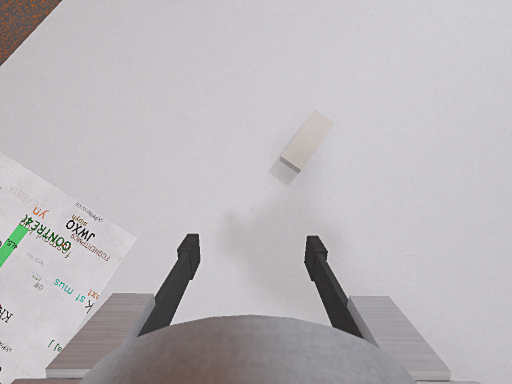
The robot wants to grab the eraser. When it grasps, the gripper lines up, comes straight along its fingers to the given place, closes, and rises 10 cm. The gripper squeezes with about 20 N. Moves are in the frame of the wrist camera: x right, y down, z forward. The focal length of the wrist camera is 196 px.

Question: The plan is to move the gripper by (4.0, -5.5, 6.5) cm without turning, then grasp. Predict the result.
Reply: The fingers miss it, and close on air.

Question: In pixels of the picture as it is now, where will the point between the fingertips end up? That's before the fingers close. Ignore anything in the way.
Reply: (297, 166)
